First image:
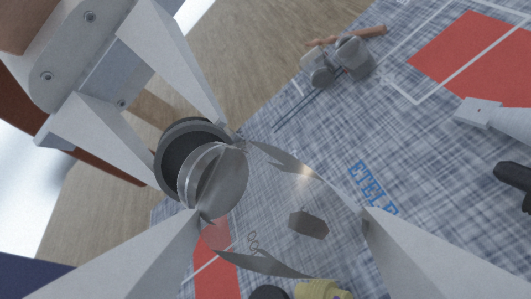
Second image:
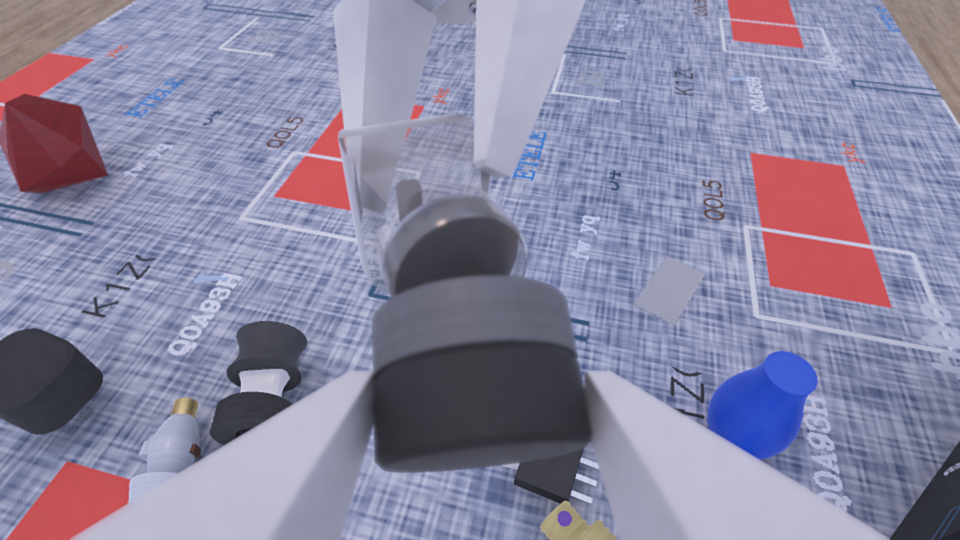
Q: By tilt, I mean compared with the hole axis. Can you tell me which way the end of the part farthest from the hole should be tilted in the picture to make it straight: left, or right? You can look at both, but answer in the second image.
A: Right
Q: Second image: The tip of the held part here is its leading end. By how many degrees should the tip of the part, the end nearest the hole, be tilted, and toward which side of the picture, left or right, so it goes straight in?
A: 16° to the left
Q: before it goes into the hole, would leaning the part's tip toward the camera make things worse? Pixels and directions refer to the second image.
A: yes
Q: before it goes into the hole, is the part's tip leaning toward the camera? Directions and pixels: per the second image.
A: yes
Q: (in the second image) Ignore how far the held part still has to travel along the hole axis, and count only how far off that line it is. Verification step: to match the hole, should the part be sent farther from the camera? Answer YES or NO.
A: NO
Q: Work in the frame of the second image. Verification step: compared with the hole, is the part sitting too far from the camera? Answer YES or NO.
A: YES
